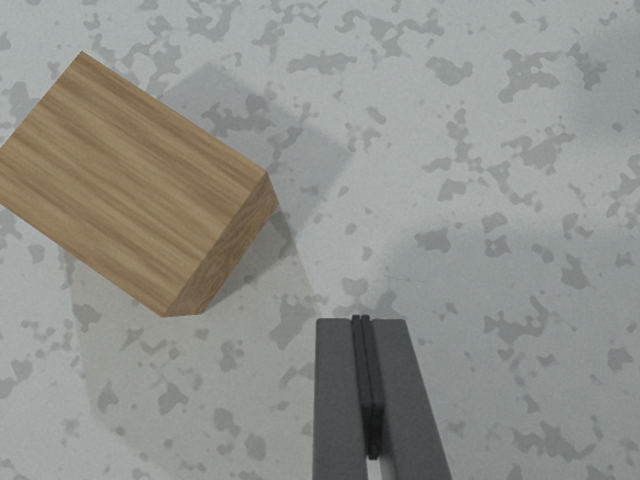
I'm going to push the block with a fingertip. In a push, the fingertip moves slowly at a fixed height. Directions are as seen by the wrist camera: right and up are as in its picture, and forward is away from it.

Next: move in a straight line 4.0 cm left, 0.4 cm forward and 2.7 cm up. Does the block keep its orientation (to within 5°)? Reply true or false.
true
